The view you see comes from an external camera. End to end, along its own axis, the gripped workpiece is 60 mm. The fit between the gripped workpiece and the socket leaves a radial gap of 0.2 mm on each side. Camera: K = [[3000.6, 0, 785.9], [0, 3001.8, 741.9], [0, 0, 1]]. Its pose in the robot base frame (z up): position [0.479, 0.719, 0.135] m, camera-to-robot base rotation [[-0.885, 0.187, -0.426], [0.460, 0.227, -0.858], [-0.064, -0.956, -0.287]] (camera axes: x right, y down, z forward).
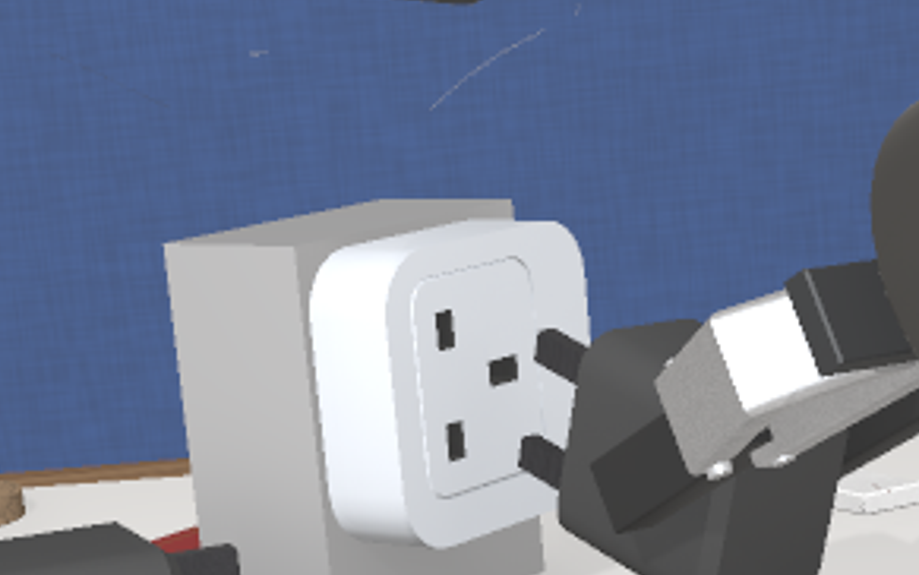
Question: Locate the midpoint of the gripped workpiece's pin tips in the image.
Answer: [571, 390]

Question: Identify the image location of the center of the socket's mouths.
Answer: [480, 377]

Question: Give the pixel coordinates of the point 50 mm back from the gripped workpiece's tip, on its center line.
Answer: [744, 491]

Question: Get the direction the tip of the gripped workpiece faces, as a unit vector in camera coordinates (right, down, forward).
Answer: [-0.69, -0.44, 0.58]

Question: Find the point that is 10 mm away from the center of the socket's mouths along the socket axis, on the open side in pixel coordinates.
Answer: [520, 379]

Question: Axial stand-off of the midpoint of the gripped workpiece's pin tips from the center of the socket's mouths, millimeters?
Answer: 22.1 mm

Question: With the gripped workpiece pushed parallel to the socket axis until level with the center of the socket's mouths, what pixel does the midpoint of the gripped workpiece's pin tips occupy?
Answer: [482, 386]

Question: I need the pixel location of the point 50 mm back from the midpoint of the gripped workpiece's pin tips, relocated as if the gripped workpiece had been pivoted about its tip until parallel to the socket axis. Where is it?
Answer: [786, 401]

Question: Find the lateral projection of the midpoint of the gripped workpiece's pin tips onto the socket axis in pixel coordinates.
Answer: [569, 381]

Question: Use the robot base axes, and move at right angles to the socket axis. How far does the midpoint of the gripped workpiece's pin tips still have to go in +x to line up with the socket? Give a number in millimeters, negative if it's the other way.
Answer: 0.2

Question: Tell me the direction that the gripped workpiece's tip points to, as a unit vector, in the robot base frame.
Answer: [0.28, -0.91, 0.30]

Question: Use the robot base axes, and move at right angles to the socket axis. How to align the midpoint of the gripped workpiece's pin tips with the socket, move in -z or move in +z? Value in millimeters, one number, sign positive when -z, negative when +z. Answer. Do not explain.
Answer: -1.8

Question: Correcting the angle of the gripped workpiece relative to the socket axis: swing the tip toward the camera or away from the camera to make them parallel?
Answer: toward

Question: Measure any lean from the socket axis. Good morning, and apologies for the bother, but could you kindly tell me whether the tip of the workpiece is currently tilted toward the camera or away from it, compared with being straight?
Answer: Away

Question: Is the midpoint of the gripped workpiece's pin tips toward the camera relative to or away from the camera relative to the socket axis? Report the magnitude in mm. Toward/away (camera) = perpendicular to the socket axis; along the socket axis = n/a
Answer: away, 0.6 mm

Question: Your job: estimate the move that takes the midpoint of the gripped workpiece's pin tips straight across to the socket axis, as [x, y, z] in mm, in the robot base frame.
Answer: [0.2, 0.1, 1.8]

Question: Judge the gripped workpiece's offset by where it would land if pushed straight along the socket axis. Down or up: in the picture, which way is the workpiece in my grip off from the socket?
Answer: down

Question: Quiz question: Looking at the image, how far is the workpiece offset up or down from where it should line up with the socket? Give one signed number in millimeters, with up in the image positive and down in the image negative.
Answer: -1.7 mm

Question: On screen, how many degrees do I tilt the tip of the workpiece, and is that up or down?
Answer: 20°, down
